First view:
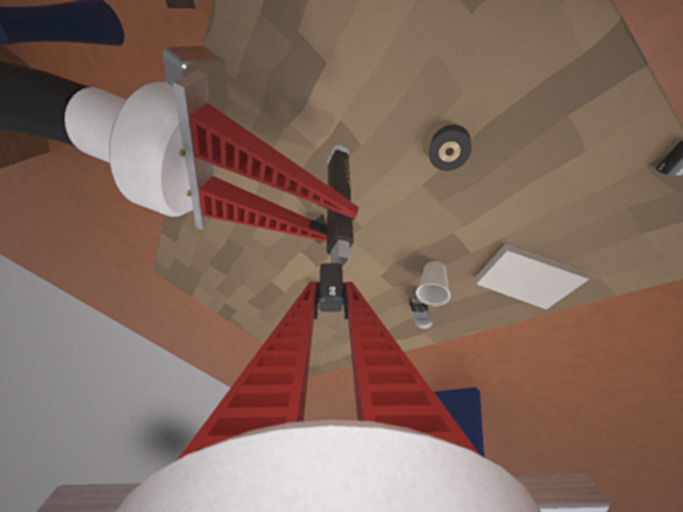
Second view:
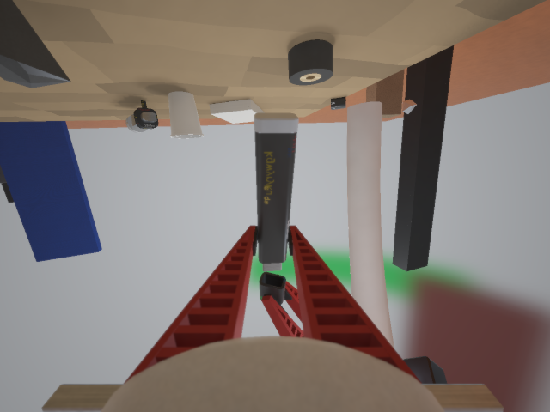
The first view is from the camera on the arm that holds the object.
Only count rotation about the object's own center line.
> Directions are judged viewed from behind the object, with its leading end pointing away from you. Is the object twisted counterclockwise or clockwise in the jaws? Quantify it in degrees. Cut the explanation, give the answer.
1.4° clockwise
